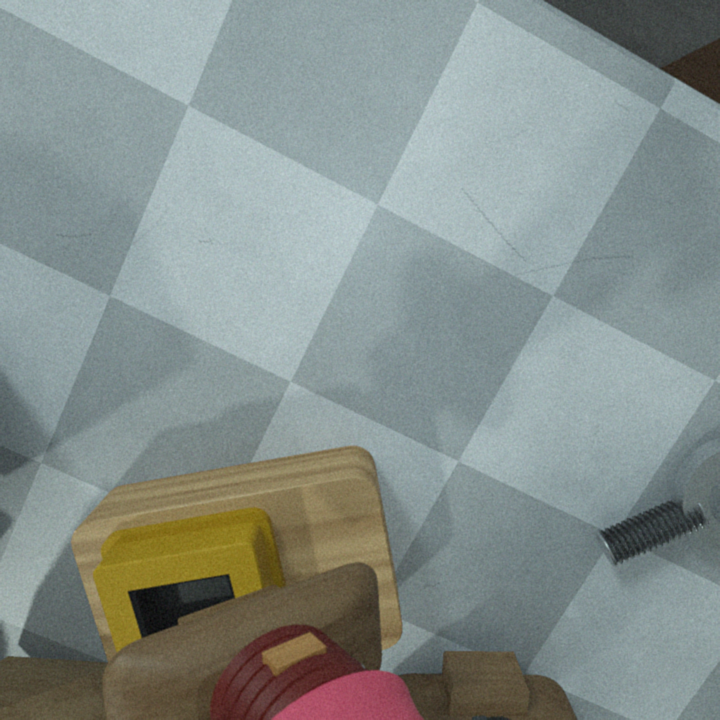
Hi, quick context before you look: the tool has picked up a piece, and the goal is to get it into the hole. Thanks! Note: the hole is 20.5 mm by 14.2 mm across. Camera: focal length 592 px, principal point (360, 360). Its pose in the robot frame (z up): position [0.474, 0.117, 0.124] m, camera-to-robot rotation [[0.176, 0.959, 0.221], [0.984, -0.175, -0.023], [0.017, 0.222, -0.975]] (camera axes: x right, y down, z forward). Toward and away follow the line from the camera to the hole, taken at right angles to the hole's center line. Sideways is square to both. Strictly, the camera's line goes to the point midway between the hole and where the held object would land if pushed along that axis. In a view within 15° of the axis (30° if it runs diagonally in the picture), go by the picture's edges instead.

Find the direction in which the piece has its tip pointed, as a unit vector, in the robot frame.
[0.03, -0.57, -0.82]

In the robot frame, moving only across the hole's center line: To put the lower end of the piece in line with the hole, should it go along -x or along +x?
+x

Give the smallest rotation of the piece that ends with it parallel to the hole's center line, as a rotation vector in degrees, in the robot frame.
[35, 2, 0]
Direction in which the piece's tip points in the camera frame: [-0.57, -0.05, 0.82]

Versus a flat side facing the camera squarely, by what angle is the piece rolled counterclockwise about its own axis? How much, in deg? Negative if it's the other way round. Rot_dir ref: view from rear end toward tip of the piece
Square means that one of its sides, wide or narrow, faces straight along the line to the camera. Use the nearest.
-31

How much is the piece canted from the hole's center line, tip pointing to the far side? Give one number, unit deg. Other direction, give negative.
21

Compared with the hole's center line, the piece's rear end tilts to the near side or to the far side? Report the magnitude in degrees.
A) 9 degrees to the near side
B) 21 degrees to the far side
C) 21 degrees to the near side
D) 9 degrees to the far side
C
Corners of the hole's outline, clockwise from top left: (133, 594), (225, 578), (240, 634), (149, 649)
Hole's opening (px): (187, 614)
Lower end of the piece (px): (230, 632)

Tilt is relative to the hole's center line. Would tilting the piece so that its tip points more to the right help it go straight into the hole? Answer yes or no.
yes

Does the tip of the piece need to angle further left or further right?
Further right
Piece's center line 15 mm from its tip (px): (262, 669)
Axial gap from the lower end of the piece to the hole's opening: 12 mm

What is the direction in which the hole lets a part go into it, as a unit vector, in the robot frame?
[0.00, 0.00, -1.00]

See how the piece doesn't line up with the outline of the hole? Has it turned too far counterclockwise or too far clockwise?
clockwise

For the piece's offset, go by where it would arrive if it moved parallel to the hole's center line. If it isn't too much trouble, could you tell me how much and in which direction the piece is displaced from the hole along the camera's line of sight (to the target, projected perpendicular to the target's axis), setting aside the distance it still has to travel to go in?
9 mm toward the camera

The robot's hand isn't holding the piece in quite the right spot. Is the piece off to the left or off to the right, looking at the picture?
It's off to the right.
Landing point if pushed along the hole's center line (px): (241, 594)
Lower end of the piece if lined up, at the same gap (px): (170, 654)

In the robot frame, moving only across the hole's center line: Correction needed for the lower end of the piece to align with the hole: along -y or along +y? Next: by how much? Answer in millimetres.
-y, 13 mm
